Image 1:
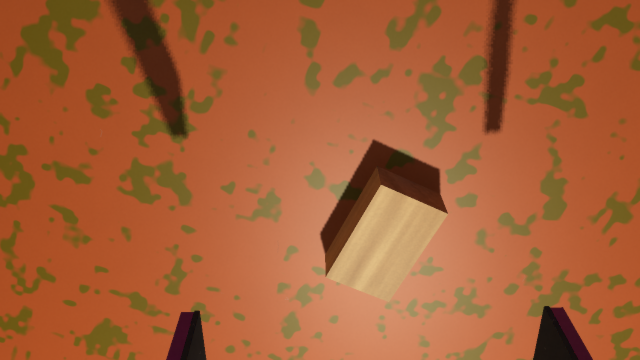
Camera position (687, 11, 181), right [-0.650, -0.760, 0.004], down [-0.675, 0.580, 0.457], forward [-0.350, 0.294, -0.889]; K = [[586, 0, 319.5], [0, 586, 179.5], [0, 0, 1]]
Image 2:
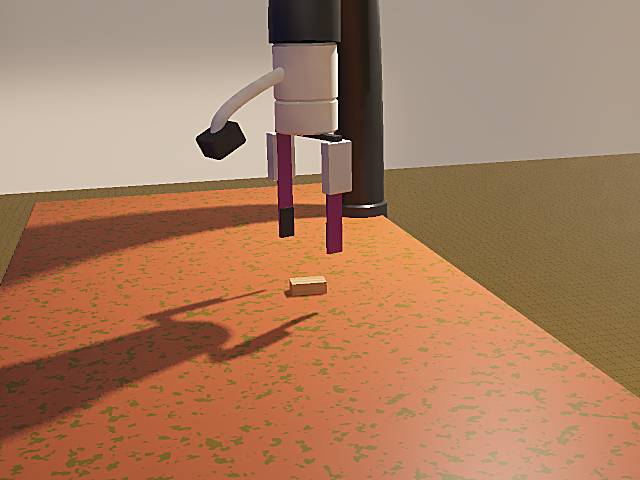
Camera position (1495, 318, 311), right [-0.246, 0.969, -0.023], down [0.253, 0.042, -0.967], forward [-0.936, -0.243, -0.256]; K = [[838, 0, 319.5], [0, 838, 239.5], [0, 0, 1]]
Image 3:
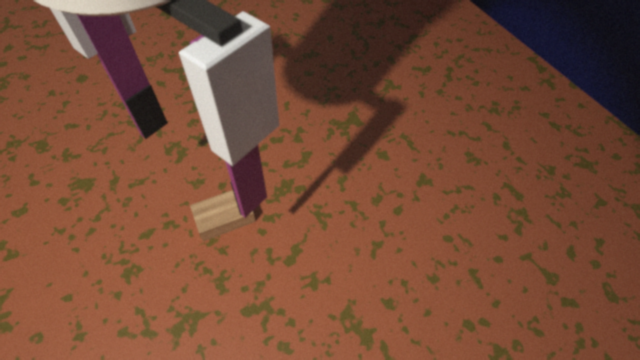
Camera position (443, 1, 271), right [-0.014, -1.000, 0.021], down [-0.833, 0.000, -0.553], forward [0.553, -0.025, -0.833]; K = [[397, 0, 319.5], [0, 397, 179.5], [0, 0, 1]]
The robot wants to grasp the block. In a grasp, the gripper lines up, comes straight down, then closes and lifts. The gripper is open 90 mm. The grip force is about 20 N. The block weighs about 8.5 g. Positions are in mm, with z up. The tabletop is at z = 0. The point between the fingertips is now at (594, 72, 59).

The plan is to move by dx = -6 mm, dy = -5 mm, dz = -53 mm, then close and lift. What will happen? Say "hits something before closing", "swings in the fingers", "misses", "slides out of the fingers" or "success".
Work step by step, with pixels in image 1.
Open fingertips: (251, 235) and (507, 231)
Their height above the table: 6 mm
Way in: clear.
The fingers overlap it by 8 mm from their tips.
Width at the pads: 35 mm
Once gripped, the pads press on it head-on.
Weight: about 8.5 g
Center of mass: (383, 235), 0 mm horizontally from the middle of where it's gripped
The pads can hold that.
Answer: success
